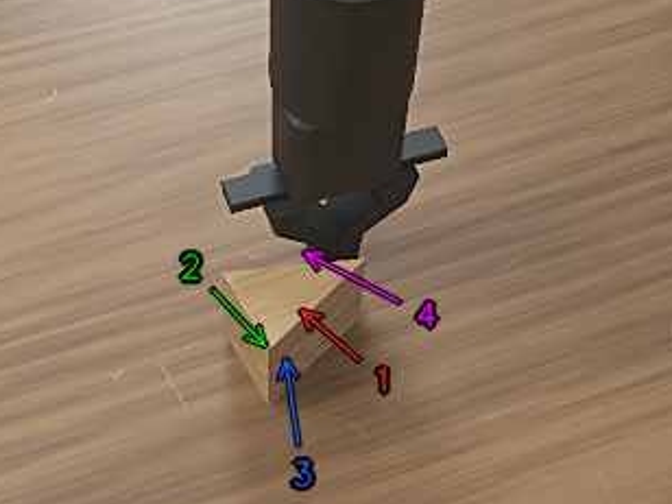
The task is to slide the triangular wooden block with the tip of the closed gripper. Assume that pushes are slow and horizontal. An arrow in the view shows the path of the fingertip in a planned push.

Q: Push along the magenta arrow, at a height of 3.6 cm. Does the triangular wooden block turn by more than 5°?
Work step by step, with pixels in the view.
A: The push goes from (399, 301) to (305, 253).
In the view, it goes mostly left.
The center of mass is at (285, 322). Projected to the push's height, it's at (285, 303).
The push's line passes above the center of mass.
Pushing left, above the center of mass, turns it counterclockwise.
Answer: Yes.
